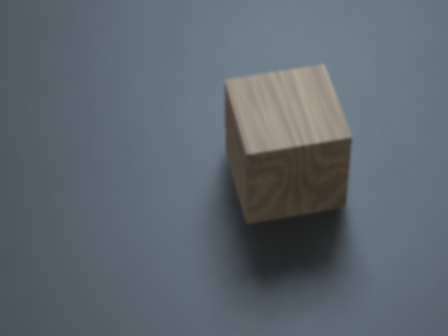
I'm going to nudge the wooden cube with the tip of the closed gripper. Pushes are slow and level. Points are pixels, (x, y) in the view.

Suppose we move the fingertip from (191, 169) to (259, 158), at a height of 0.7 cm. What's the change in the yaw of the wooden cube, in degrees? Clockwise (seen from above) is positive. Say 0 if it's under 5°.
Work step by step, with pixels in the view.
In the view, it goes mostly right.
The center of mass is at (285, 143). Projected to the push's height, it's at (284, 167).
The push's line passes above the center of mass.
Pushing right, above the center of mass, turns it clockwise.
Answer: 17
